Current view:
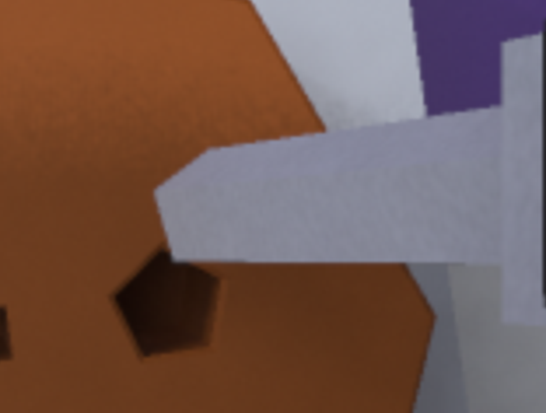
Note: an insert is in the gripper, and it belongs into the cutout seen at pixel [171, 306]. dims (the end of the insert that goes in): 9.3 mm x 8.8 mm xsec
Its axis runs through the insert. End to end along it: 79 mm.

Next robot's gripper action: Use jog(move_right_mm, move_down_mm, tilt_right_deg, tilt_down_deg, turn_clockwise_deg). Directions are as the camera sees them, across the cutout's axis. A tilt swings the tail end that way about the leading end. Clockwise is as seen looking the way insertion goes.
jog(-0.8, 8.7, -13, 3, -10)
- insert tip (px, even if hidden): [205, 211]
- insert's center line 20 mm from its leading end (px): [315, 204]
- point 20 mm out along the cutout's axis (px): [209, 329]
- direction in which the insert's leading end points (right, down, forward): [-0.33, 0.05, 0.94]
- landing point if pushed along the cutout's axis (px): [179, 206]
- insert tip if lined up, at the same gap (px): [196, 321]
